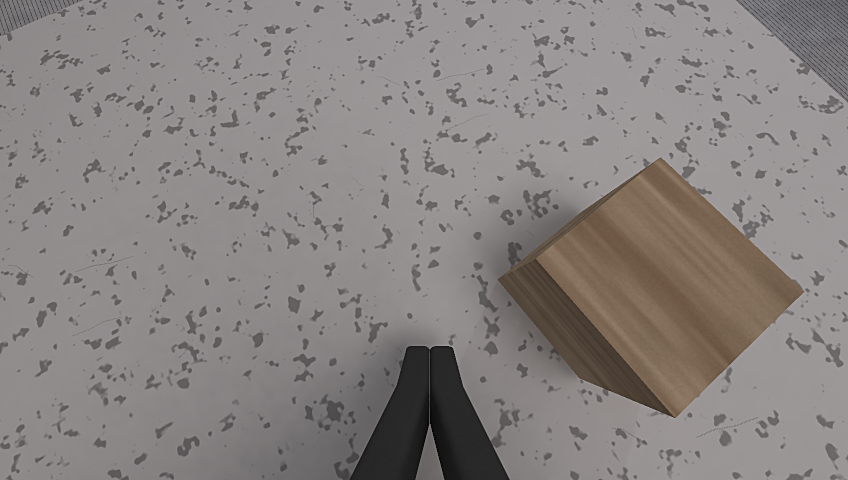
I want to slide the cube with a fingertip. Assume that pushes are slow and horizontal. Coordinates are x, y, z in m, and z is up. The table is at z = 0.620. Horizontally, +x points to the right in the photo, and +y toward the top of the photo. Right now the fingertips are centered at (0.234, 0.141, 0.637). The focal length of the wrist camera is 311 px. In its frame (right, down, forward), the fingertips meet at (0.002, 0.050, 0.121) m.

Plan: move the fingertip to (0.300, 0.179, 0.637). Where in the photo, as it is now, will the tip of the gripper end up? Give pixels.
(588, 270)

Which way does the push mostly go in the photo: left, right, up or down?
right

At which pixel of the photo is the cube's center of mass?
(614, 284)

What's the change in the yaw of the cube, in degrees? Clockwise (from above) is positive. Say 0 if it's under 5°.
17

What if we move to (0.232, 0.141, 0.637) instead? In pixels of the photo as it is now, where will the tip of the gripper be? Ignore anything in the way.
(424, 368)

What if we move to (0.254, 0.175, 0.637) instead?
(478, 279)

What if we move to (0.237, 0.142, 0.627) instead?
(435, 361)
